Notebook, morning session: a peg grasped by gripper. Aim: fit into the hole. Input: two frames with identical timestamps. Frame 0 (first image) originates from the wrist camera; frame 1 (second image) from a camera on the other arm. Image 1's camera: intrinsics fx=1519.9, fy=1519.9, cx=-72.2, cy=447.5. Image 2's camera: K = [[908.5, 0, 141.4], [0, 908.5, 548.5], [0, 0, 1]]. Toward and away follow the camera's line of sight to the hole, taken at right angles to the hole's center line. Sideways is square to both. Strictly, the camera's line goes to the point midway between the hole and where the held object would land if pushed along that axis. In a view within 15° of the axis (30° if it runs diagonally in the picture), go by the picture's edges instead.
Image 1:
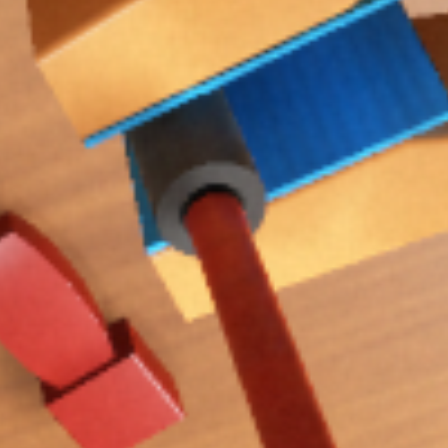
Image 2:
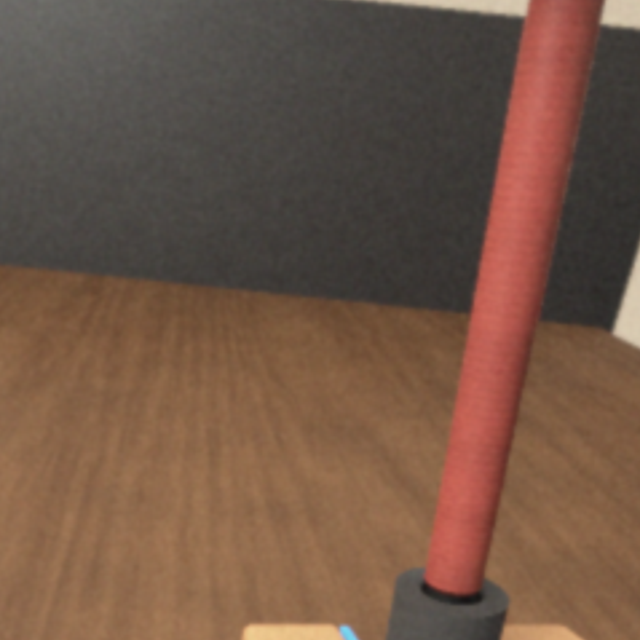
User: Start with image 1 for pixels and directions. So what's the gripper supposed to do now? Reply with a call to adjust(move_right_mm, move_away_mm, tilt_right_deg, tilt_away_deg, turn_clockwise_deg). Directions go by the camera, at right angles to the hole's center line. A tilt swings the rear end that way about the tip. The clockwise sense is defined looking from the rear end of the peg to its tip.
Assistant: adjust(0.0, 0.0, 0, 0, 0)
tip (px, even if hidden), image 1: [212, 212]
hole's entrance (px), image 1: [212, 211]
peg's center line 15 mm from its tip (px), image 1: [260, 341]
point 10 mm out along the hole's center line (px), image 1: [242, 293]
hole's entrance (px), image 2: [451, 590]
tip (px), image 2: [451, 588]
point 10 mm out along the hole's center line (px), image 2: [477, 461]
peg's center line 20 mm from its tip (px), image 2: [506, 310]
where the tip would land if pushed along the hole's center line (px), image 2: [451, 590]
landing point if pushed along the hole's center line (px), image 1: [211, 211]
